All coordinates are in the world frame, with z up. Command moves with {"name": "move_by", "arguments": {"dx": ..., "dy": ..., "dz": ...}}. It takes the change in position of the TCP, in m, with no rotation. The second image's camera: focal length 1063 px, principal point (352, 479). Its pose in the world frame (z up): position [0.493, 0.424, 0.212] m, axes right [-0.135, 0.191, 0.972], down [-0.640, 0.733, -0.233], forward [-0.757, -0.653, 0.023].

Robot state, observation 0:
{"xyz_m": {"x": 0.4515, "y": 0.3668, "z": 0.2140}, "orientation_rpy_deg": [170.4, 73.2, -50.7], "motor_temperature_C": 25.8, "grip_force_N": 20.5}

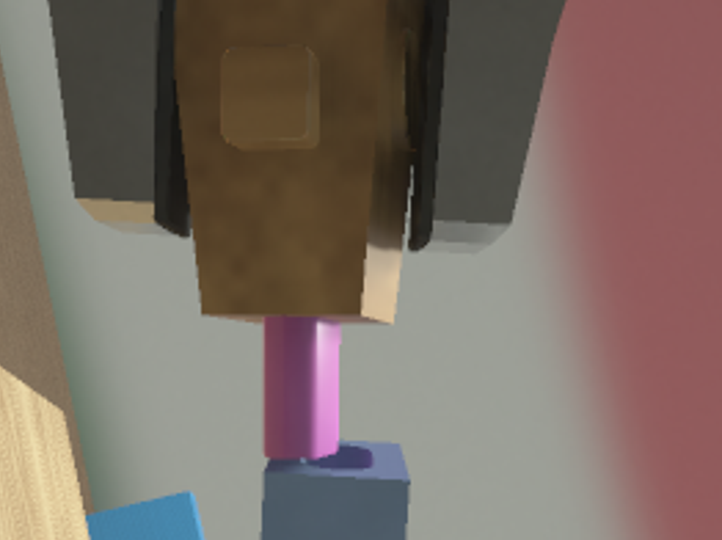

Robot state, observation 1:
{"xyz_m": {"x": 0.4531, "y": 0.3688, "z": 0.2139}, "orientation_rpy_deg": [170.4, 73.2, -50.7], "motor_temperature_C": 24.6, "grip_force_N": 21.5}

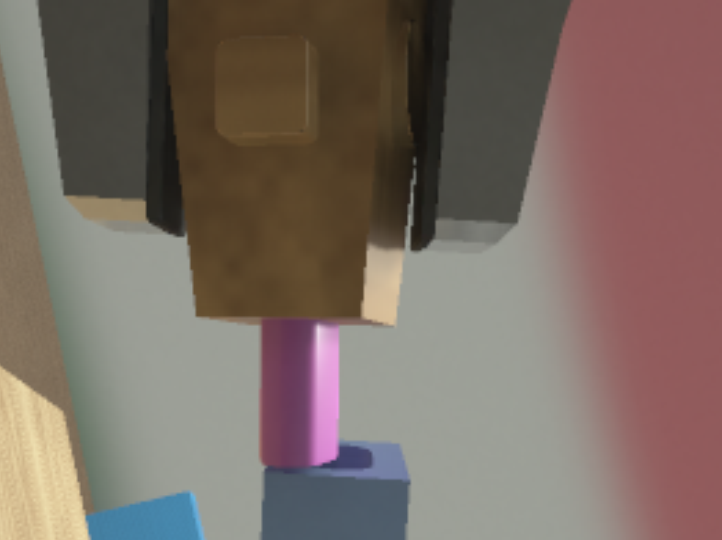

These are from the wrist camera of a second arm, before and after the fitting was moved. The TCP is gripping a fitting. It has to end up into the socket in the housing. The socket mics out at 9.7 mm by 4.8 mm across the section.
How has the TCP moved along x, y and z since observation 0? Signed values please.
{"x": 0.0016, "y": 0.0020, "z": -0.0001}
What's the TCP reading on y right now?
0.3688 m
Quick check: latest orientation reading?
[170.4, 73.2, -50.7]
